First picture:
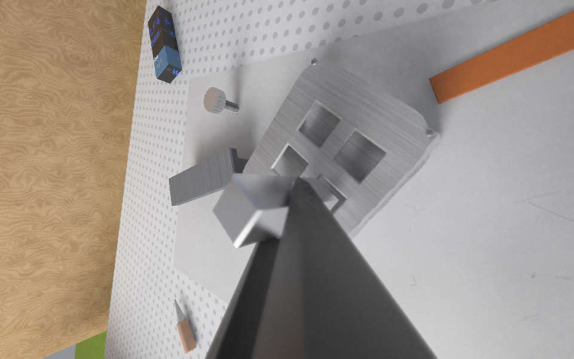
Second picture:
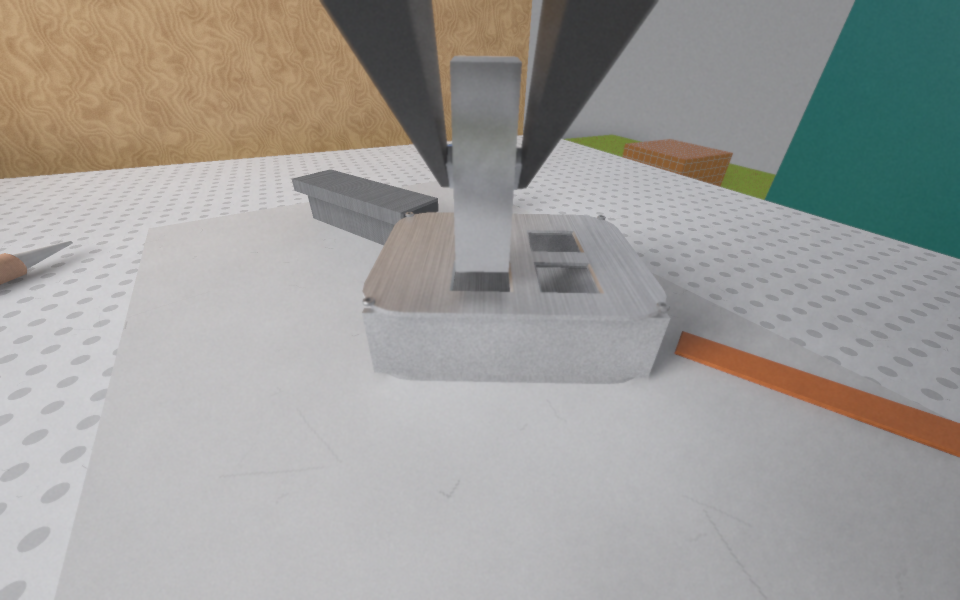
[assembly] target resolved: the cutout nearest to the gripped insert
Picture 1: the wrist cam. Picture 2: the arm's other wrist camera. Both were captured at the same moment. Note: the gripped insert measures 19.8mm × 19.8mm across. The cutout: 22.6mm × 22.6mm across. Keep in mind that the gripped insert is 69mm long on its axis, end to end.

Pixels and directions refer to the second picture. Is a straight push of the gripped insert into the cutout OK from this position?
Yes. It's lined up and straight, so push it straight in.

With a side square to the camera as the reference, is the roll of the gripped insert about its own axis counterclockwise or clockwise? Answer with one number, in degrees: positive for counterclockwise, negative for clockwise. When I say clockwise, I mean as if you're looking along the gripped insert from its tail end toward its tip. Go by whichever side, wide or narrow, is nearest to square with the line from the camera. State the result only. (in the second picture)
0
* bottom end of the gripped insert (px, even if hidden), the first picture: [318, 200]
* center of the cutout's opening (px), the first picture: [322, 199]
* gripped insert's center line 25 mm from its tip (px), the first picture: [296, 203]
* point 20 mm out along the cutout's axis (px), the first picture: [306, 200]
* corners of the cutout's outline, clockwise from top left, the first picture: [320, 174], [345, 198], [323, 223], [301, 199]
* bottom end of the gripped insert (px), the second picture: [482, 262]
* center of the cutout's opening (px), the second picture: [481, 275]
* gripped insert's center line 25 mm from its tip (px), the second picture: [483, 200]
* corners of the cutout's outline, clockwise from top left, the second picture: [456, 261], [507, 262], [510, 290], [452, 289]
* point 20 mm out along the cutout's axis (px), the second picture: [482, 230]
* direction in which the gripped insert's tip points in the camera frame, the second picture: [-0.01, 0.83, 0.56]
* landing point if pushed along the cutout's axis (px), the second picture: [482, 276]
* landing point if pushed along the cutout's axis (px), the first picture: [323, 200]
